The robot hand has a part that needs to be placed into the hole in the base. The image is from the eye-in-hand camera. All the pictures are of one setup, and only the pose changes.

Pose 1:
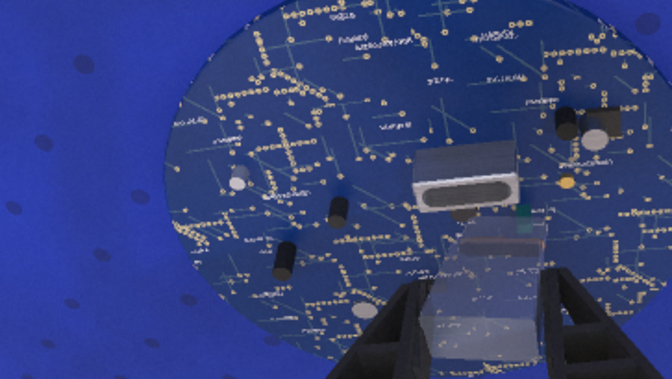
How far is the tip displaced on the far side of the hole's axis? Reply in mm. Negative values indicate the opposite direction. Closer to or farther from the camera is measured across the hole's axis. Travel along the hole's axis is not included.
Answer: -0.7

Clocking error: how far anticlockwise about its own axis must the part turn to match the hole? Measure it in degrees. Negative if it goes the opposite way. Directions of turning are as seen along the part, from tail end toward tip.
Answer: -1

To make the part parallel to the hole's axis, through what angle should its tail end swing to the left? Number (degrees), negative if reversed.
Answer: -10
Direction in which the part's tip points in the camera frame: [0.15, -0.68, 0.72]

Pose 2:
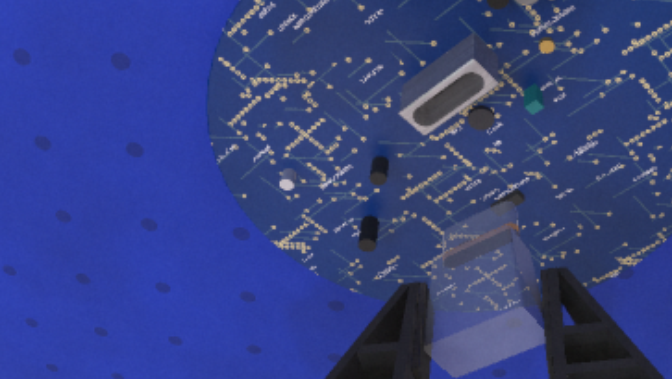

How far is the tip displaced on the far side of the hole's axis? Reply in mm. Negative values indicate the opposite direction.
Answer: 9.7

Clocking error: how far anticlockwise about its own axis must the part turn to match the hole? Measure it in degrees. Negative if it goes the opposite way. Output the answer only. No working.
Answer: 10

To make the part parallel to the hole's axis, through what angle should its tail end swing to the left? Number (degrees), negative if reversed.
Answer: 2
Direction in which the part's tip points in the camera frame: [-0.07, -0.73, 0.68]

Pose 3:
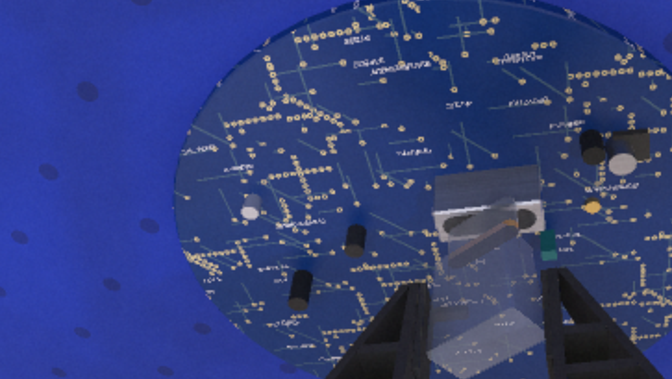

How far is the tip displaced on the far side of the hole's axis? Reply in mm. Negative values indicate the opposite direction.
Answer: -1.6

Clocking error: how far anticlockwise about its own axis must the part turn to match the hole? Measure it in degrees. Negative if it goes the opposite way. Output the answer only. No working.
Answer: -31

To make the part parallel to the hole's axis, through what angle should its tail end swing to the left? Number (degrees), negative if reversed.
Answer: 1
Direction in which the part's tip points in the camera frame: [-0.05, -0.75, 0.66]

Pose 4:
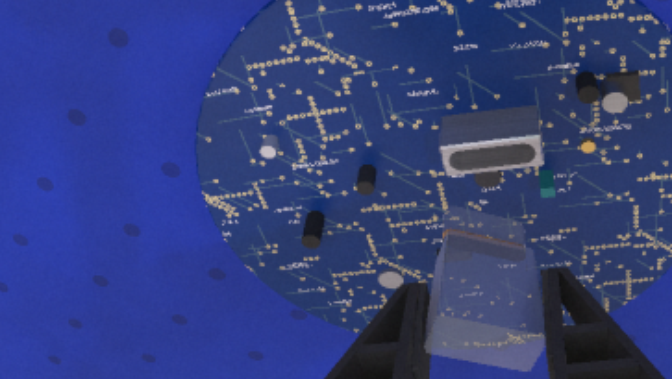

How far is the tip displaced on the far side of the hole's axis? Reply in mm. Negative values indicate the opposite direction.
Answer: 0.3

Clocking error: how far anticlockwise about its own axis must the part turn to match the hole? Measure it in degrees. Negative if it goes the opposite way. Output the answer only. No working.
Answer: 26

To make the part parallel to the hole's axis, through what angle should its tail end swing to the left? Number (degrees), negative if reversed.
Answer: 0
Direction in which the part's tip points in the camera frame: [-0.03, -0.74, 0.68]

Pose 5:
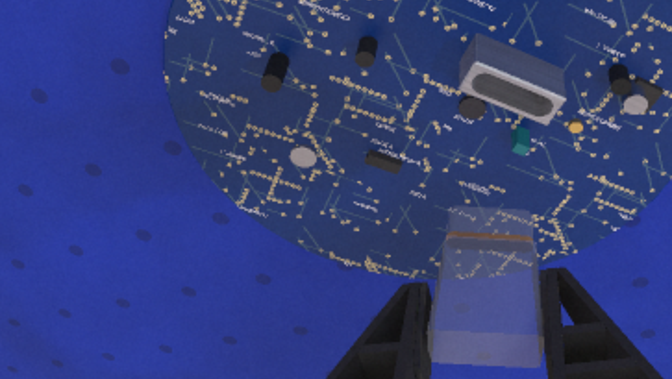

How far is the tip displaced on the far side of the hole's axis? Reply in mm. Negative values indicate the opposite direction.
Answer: 8.9

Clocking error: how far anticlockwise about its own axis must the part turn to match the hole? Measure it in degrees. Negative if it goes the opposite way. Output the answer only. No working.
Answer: -23

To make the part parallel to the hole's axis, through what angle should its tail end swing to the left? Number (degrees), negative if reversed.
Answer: -1
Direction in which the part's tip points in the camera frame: [0.02, -0.80, 0.60]

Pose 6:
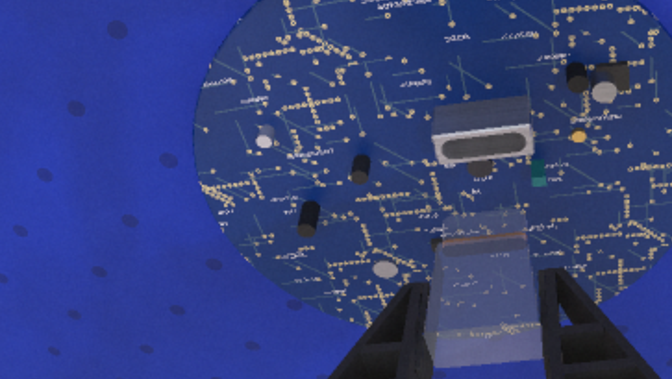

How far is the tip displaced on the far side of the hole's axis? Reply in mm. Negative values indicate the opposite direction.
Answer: 0.0

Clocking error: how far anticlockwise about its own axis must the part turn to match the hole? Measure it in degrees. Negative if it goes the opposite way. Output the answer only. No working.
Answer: 0

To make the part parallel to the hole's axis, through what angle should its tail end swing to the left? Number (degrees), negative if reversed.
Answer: 0
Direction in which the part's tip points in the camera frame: [-0.03, -0.75, 0.66]

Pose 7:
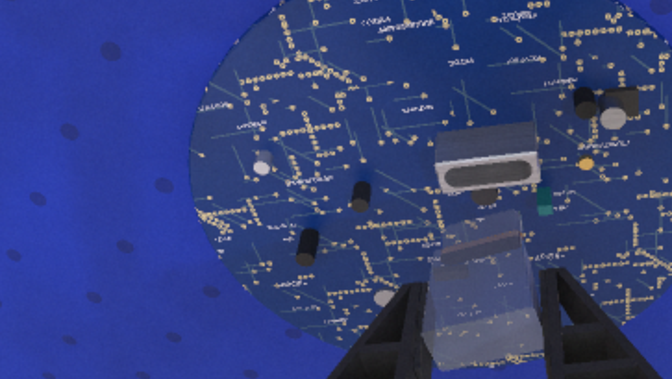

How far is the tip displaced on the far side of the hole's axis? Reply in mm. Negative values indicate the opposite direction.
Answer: 1.2

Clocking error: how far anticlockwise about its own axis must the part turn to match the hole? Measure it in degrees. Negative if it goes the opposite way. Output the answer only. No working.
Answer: -9

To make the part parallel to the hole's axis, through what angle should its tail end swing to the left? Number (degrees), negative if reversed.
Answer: 1
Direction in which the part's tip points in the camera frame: [-0.05, -0.69, 0.73]
